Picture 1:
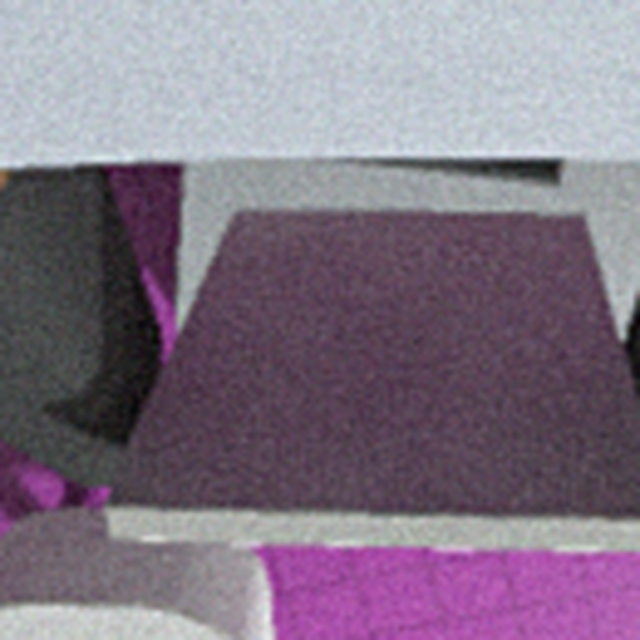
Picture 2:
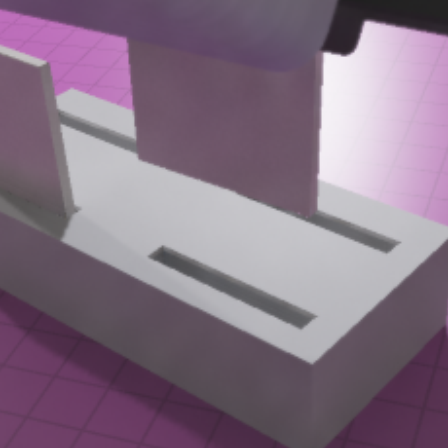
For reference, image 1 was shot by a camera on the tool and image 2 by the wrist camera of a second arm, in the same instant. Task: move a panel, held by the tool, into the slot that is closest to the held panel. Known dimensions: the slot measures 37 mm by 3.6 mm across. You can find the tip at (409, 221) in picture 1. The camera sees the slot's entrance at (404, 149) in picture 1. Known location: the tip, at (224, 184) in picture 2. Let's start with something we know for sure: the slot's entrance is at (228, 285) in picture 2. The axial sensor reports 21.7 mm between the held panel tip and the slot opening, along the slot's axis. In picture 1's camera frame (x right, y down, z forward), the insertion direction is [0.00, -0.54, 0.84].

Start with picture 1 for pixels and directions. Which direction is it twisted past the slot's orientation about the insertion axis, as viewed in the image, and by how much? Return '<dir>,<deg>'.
counterclockwise,6.9
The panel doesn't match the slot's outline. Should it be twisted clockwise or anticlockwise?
clockwise
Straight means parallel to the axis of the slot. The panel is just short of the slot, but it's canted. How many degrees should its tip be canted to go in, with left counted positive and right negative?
+2.2°
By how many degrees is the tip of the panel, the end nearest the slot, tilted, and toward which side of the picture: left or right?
2.2° to the right
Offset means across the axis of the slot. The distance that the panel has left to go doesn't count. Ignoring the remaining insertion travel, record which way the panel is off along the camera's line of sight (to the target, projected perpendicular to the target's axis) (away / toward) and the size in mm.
Away, 1.2 mm
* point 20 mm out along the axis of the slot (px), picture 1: (405, 205)
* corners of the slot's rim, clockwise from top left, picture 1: (249, 118), (560, 154), (555, 182), (247, 147)
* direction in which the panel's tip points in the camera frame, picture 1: [0.04, -0.54, 0.84]
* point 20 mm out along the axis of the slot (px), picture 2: (222, 196)
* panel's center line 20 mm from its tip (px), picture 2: (221, 82)
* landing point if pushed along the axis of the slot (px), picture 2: (230, 281)
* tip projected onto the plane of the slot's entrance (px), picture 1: (407, 158)
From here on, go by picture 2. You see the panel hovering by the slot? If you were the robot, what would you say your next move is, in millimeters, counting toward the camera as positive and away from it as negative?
+1.2 mm
